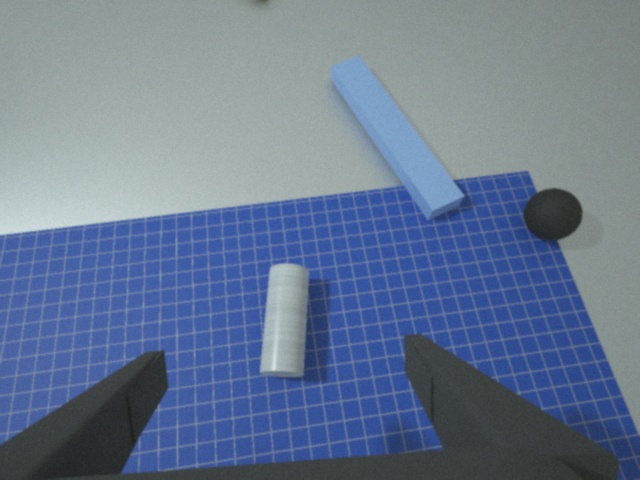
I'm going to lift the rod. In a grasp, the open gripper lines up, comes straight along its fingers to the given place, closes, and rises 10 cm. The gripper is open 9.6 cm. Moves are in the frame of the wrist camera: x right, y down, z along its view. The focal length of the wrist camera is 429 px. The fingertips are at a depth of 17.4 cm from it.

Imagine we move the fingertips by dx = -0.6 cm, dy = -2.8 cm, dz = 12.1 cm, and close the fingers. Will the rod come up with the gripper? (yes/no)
no

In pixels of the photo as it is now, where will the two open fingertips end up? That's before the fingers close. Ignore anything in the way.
(221, 273) and (361, 265)

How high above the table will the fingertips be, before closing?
3.1 cm

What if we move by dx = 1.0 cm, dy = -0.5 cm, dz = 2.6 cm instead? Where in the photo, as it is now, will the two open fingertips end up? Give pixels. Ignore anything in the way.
(207, 340) and (413, 327)

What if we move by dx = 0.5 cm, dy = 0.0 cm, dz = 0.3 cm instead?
(181, 366) and (415, 351)

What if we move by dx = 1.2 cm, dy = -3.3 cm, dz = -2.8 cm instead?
(173, 294) and (455, 277)

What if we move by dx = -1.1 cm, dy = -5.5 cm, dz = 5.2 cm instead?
(181, 233) and (364, 222)

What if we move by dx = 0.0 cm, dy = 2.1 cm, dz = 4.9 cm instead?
(200, 380) and (385, 367)

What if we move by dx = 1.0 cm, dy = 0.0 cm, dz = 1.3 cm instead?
(200, 359) and (420, 344)

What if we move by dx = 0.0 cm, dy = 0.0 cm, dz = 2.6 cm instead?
(186, 351) and (393, 338)
